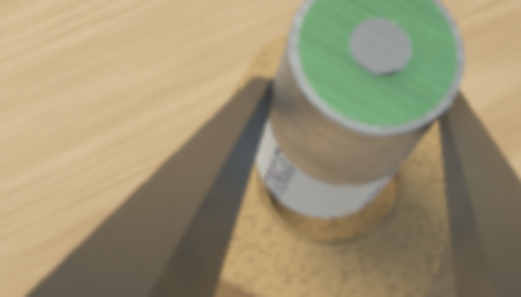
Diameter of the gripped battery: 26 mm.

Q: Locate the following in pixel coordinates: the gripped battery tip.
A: [324, 149]

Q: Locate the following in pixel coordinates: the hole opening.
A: [332, 170]

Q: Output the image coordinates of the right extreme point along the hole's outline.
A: [399, 165]

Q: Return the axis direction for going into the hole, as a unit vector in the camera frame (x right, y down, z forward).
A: [-0.08, 0.42, 0.91]

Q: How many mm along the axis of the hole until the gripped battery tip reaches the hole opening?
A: 14.6 mm

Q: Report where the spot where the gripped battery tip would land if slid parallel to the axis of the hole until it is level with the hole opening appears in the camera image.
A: [326, 171]
